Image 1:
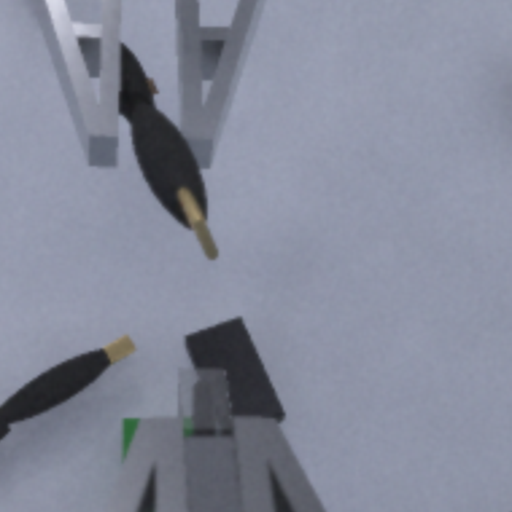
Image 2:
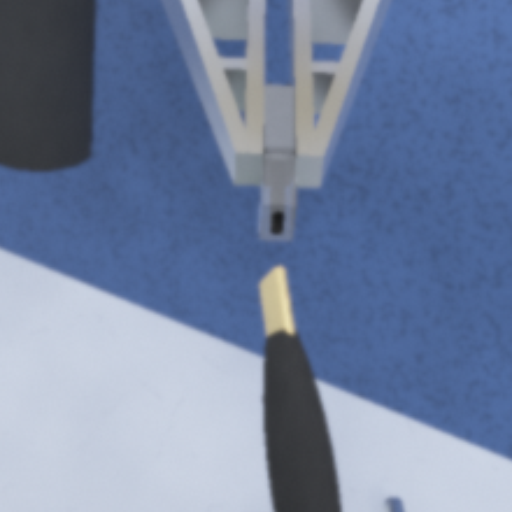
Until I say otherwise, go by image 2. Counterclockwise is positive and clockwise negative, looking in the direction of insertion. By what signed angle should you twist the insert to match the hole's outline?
+22°
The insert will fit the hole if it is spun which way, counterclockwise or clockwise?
counterclockwise
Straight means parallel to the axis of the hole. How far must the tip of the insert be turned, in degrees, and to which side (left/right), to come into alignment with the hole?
8 degrees, right
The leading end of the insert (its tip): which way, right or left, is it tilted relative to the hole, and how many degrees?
Left, 8°
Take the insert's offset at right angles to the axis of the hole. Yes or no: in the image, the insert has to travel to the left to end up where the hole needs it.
No
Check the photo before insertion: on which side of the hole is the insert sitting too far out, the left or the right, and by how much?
The left, 0.7 mm
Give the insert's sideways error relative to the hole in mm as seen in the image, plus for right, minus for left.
-0.7 mm
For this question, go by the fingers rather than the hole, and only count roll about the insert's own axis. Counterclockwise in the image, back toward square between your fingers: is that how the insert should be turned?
Yes
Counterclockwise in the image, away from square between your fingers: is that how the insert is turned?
No
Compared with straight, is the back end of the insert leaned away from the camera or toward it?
Away from the camera
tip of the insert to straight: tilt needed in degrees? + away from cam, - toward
+7°
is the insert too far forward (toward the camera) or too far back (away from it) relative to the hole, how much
too far forward, 10.4 mm
